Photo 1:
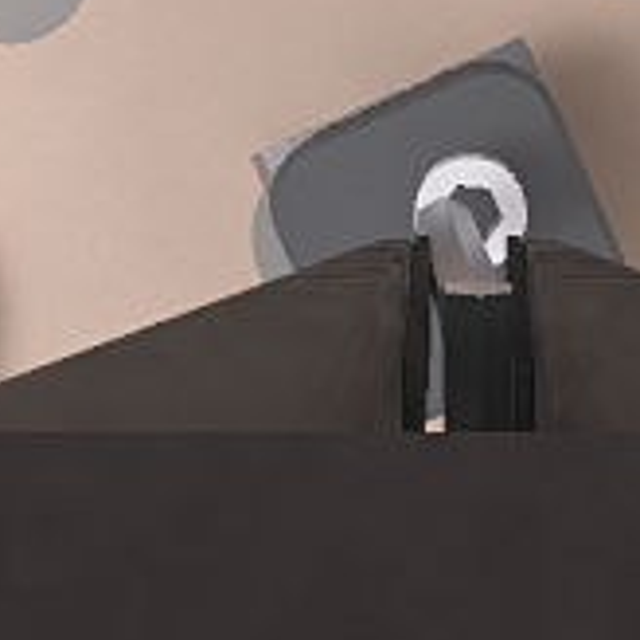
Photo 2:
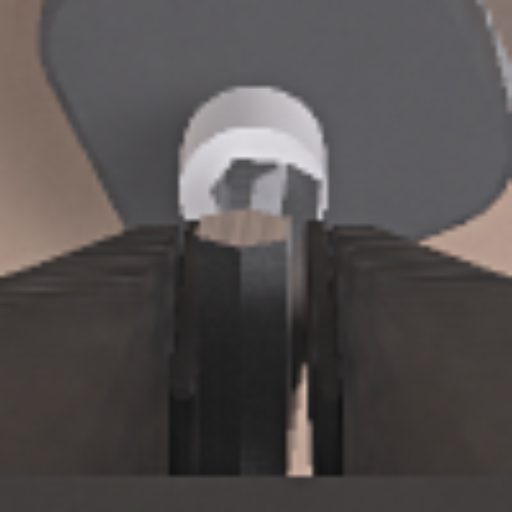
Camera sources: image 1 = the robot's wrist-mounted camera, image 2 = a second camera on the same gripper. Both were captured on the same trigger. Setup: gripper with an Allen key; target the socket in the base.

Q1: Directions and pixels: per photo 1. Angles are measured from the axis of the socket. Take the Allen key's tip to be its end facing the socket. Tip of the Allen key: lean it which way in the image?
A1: Right
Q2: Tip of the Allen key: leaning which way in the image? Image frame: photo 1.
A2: Left
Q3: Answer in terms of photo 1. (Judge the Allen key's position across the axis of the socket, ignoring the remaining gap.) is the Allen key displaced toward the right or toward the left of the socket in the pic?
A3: toward the left
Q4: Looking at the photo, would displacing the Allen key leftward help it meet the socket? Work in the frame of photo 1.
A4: No
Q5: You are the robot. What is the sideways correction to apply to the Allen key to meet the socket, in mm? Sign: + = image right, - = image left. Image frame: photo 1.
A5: +2.4 mm
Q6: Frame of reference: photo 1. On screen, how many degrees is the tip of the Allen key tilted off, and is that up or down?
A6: 3°, up
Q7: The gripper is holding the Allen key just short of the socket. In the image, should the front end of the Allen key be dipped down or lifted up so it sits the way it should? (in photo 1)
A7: down
